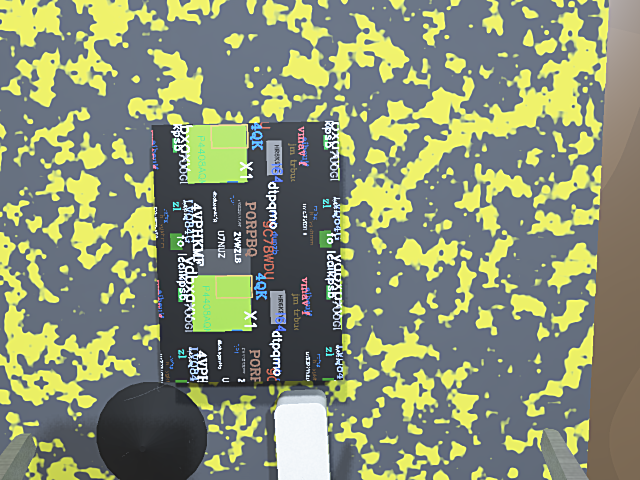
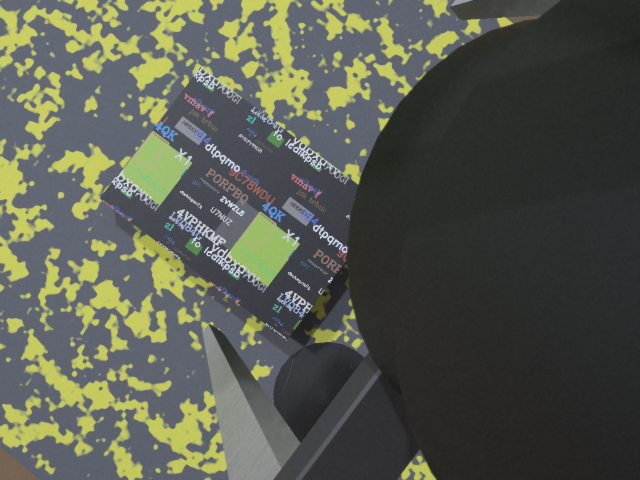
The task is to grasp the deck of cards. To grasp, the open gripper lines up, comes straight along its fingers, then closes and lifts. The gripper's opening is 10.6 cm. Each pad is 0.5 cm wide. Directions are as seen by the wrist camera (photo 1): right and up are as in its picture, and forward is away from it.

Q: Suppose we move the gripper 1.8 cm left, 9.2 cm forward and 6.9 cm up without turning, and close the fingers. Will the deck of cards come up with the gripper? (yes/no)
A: no

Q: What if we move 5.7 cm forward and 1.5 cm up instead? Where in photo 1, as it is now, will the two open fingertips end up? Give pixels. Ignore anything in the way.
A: (122, 327) and (472, 323)
